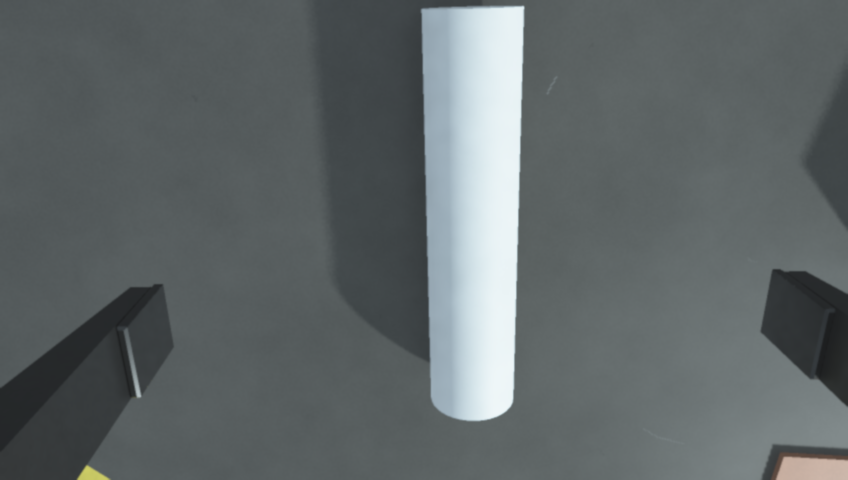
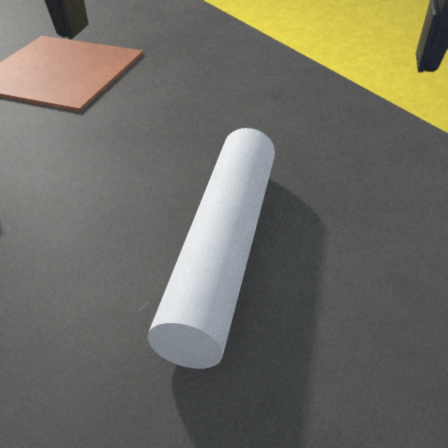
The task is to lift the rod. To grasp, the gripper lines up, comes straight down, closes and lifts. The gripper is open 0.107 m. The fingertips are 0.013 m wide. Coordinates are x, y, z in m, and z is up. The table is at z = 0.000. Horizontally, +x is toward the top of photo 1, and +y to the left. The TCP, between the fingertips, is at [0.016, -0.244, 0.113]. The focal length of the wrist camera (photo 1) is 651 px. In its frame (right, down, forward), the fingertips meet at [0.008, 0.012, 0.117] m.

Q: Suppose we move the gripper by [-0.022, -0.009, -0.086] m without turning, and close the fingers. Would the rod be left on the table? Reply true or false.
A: true

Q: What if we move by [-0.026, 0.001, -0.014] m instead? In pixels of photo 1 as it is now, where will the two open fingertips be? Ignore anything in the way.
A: [205, 395] and [705, 381]

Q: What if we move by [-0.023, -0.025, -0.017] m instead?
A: [328, 374] and [818, 361]

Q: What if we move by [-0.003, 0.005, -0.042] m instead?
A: [210, 247] and [654, 237]
